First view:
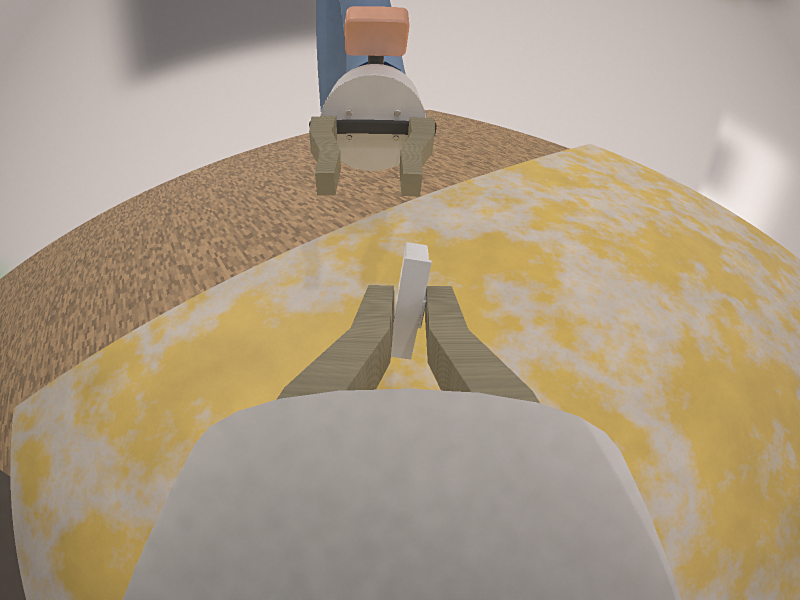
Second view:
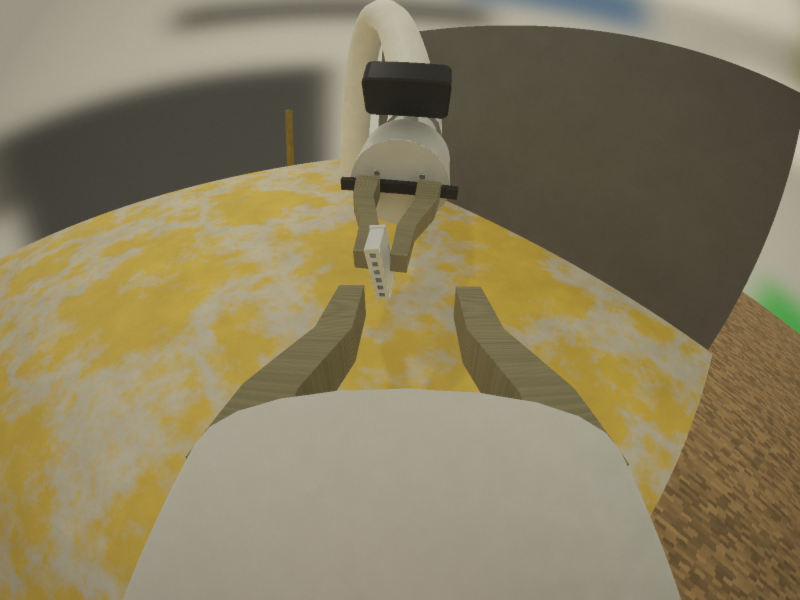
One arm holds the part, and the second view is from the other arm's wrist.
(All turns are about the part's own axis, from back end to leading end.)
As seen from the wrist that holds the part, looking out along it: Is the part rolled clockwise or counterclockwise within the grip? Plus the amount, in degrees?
9° clockwise
